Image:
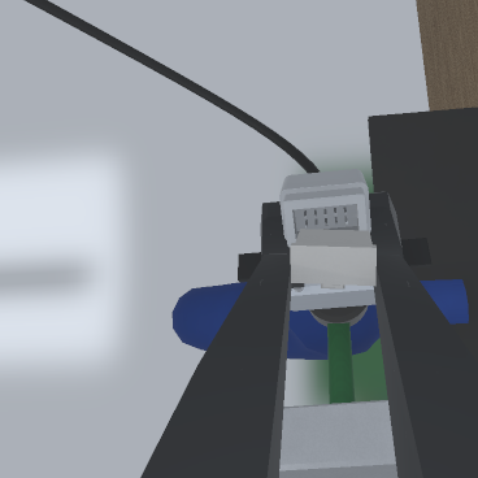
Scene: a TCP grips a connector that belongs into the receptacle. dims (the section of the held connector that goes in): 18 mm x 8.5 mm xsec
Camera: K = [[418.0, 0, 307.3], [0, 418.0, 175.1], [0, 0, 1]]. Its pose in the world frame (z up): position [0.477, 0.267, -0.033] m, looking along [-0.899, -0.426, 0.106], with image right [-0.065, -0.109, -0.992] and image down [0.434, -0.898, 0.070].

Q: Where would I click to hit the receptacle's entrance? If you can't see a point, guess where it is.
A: (326, 221)
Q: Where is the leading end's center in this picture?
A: (334, 245)
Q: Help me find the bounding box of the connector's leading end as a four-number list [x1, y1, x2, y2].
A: [300, 228, 369, 261]
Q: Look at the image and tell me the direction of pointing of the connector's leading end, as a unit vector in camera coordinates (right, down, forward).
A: [0.08, -0.14, 0.99]
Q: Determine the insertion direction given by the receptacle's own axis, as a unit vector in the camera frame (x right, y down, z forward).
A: [0.02, -0.26, 0.97]
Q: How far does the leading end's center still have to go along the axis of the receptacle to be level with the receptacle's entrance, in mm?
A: 12 mm
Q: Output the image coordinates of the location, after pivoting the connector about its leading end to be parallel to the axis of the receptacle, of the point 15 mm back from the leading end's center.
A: (336, 272)
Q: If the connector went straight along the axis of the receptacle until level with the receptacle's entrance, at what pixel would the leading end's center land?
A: (332, 227)
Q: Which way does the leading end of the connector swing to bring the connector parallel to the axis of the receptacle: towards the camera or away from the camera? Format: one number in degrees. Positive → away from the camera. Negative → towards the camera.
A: -7
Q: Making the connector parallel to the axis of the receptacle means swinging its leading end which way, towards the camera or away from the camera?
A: Towards
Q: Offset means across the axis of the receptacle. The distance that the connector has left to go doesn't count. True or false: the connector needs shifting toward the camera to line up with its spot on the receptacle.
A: True
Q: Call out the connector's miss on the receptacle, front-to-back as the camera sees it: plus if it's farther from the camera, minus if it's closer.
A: +2 mm
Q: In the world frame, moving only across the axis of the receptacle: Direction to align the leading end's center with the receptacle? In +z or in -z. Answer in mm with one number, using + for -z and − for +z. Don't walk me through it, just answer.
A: -2
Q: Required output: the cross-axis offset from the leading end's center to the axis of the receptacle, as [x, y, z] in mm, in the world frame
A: [-0.2, 1.9, 1.8]
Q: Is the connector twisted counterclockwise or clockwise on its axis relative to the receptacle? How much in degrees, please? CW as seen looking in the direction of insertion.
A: Clockwise, 6°
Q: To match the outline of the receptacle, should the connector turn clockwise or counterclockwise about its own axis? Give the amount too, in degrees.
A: Counterclockwise, 6°
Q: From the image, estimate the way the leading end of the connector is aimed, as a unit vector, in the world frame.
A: [-0.95, -0.30, 0.01]
